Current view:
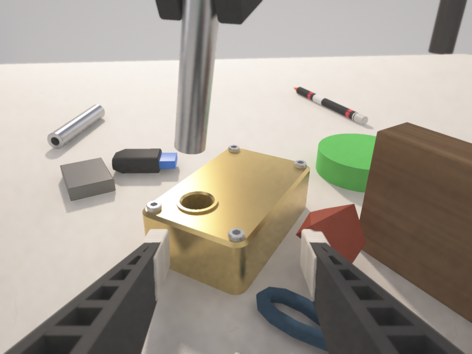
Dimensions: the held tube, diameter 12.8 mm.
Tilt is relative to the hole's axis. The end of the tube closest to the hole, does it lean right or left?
It leans left.
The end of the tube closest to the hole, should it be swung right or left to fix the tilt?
It should be swung right.
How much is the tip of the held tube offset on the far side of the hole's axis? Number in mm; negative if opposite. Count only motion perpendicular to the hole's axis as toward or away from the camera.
-3
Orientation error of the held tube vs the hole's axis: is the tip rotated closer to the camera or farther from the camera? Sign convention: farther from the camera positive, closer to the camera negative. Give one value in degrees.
4.0
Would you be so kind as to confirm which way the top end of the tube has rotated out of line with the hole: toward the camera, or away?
Toward
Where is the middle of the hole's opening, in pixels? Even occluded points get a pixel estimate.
(197, 200)
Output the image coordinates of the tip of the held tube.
(189, 146)
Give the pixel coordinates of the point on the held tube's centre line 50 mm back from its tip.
(200, 16)
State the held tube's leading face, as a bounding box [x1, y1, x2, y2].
[174, 139, 205, 154]
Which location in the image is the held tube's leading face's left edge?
(174, 145)
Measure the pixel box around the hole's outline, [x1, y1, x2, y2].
[181, 192, 212, 208]
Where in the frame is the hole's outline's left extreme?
(181, 200)
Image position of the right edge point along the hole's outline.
(212, 199)
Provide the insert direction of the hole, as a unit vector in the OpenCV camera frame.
[-0.01, 0.88, 0.47]
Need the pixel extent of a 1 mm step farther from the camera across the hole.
1.2
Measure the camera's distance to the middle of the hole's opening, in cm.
17.2 cm
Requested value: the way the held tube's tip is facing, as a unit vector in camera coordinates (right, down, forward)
[-0.14, 0.85, 0.52]
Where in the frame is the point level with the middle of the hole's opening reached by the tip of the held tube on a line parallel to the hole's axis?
(192, 203)
